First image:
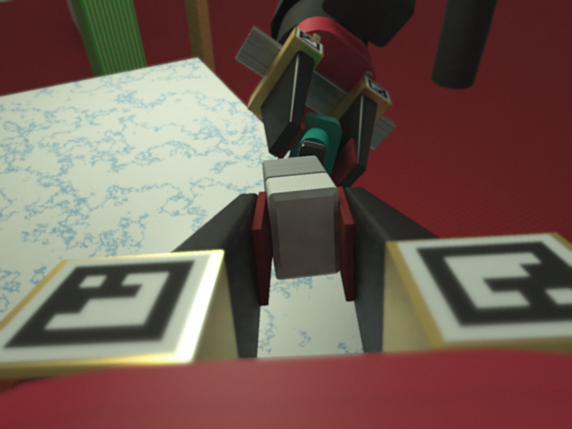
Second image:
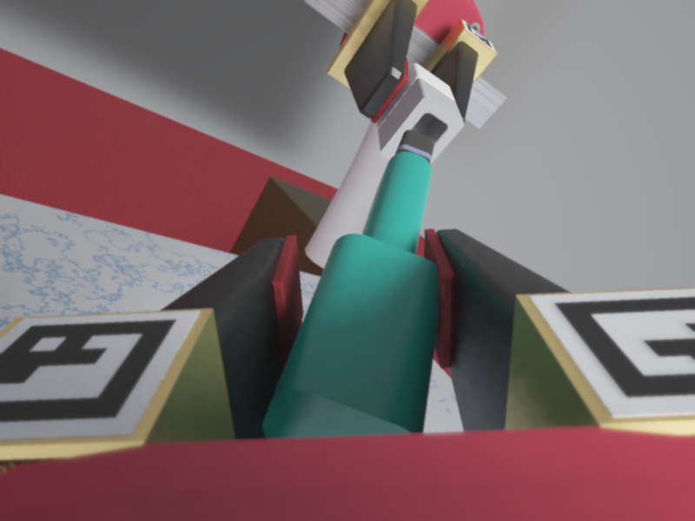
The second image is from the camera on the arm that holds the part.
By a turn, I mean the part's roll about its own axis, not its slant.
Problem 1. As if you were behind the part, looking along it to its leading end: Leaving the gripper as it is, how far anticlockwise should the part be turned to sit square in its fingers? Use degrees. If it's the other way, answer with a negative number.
+20

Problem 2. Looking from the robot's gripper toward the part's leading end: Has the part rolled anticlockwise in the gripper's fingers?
No
